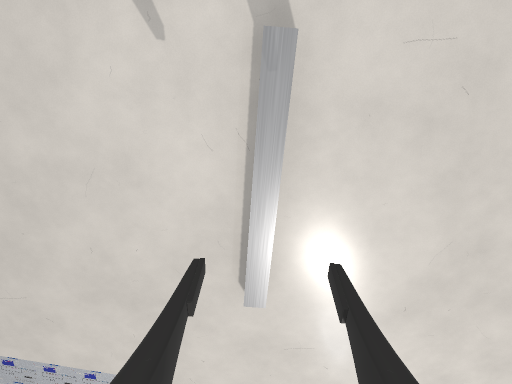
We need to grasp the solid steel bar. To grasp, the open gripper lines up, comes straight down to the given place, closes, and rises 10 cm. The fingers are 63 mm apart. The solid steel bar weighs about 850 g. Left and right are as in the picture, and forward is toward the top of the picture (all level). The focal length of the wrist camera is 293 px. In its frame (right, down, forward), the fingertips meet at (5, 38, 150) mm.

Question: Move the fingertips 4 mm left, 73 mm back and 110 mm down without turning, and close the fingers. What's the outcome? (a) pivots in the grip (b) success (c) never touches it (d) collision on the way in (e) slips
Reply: a

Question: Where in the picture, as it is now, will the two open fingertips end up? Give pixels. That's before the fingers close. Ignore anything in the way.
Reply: (228, 249) and (294, 251)

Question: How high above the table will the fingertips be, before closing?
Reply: 8 mm
